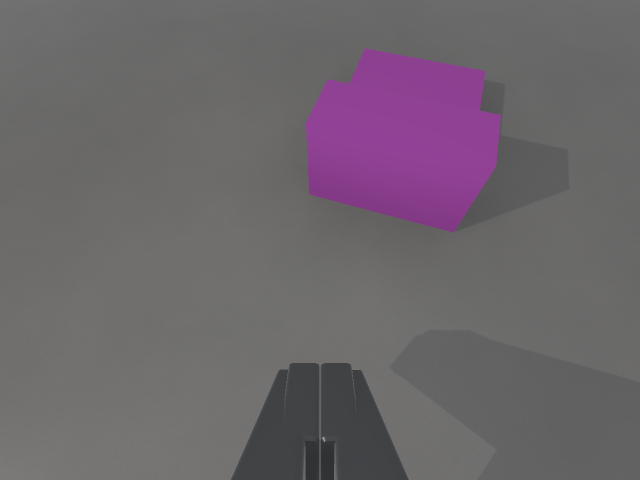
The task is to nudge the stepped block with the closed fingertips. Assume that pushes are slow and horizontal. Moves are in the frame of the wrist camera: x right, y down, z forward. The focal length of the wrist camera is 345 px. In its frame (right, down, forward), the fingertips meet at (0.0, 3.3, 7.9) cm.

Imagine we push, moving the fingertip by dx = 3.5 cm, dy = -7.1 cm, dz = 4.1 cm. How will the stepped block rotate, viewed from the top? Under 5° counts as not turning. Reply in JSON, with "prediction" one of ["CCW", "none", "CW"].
{"prediction": "CCW"}
